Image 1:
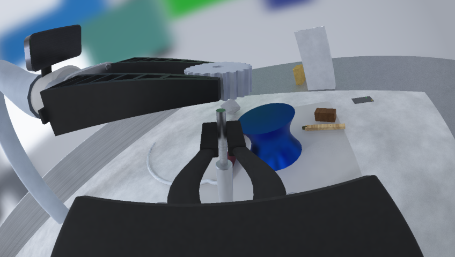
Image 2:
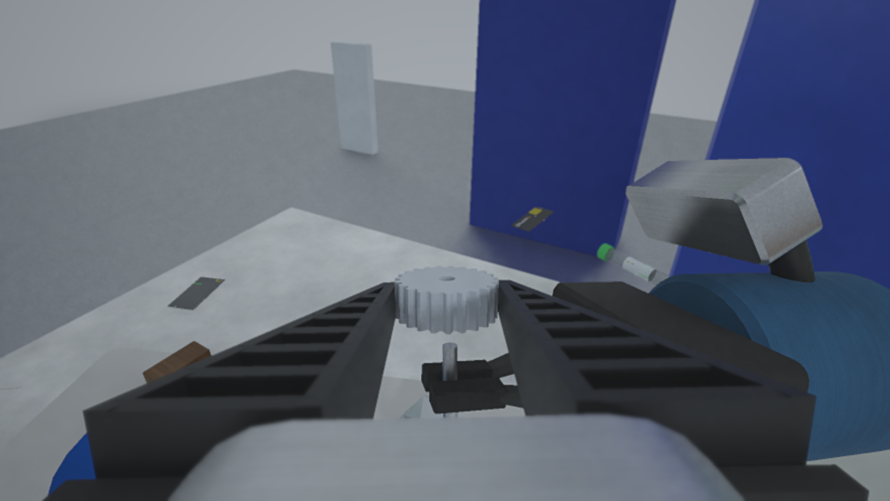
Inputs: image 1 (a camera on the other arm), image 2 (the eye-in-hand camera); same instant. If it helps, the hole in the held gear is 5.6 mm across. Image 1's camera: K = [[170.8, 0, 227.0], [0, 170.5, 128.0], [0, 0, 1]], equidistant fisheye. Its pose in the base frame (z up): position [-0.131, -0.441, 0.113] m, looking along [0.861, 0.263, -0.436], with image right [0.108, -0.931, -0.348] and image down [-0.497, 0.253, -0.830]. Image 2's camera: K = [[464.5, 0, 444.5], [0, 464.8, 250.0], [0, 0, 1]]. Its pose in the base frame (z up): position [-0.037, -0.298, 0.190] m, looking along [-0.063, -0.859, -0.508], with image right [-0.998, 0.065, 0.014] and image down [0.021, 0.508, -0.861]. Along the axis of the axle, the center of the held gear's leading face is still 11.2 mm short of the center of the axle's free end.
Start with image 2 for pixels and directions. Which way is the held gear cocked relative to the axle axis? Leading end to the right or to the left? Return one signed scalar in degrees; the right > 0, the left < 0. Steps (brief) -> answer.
Leading end at (446, 314)
10 mm back along its center line: (446, 285)
If it were straight, that would be at (446, 285)
The difference has a component of 0.4 px to the right
At about 3.05 px/mm, that's 0.4 / 3.05 = 0.1 mm
Its rear end leans asin(0.1 / 10) = 1° that way, so its leading end points to the left
=> -1
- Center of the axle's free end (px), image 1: (220, 110)
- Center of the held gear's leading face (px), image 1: (219, 89)
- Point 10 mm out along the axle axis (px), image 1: (219, 92)
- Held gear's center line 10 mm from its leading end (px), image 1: (218, 71)
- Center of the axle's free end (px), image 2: (449, 345)
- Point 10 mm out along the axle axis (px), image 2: (449, 317)
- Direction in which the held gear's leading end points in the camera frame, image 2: [-0.01, 0.98, 0.21]
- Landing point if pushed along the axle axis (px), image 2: (446, 346)
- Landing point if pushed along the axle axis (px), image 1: (220, 109)
